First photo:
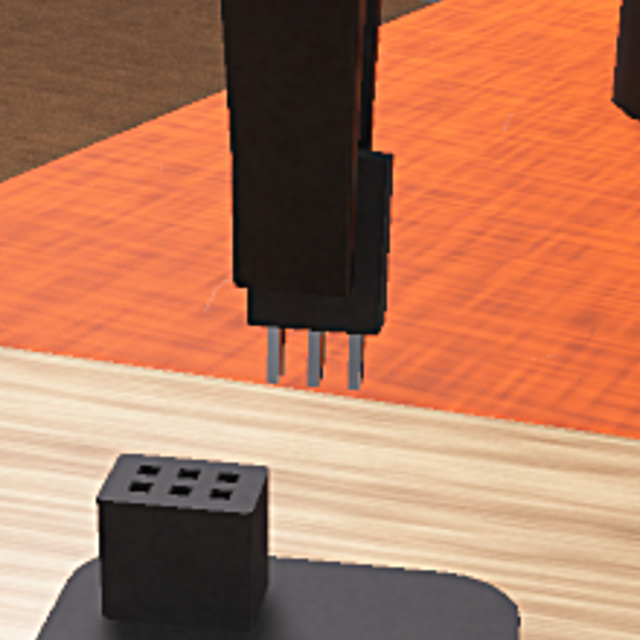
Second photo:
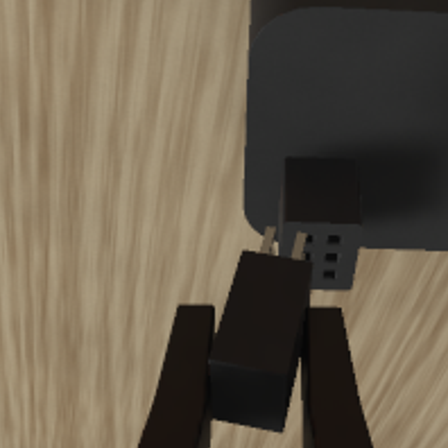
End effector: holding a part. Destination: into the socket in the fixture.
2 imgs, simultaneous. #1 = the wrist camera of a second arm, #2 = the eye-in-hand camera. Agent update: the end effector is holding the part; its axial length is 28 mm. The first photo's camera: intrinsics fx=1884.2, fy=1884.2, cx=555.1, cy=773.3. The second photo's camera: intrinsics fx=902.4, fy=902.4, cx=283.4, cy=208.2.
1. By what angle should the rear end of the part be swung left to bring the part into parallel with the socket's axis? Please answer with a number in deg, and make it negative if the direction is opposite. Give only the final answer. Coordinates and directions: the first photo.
2
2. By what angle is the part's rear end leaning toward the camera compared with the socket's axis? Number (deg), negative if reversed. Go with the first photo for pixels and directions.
-11
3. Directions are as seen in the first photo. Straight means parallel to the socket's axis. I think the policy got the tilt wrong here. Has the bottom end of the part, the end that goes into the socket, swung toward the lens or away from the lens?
toward
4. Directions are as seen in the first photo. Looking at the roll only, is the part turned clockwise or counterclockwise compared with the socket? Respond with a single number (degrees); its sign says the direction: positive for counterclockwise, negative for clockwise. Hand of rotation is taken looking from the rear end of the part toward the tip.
1
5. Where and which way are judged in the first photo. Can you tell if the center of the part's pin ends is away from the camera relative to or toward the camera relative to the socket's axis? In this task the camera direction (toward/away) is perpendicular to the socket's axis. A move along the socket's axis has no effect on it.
away
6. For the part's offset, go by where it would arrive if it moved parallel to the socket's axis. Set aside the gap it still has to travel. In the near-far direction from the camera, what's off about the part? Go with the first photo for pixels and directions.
It's too far from the camera.
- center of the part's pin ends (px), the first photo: (315, 382)
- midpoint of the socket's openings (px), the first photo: (184, 482)
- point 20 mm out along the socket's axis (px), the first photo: (181, 331)
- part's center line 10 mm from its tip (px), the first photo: (318, 302)
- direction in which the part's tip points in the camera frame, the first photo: [-0.08, 0.93, 0.37]
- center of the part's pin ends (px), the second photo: (285, 253)
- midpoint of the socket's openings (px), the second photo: (318, 257)
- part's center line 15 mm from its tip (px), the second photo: (266, 325)
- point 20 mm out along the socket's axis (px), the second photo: (321, 347)
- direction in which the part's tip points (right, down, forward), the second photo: [0.20, -0.71, 0.67]
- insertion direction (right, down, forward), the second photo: [0.00, -0.73, 0.68]
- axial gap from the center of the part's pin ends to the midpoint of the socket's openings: 12.2 mm
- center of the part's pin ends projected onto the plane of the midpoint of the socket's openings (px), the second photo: (285, 199)
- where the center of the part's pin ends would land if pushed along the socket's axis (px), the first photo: (314, 470)
